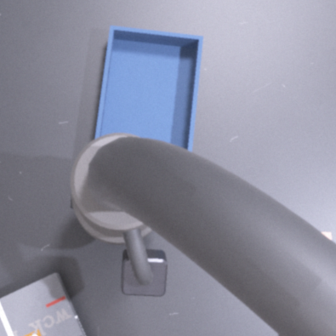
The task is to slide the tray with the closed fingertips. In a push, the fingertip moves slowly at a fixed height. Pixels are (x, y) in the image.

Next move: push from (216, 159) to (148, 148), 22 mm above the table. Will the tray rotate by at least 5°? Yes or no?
Yes
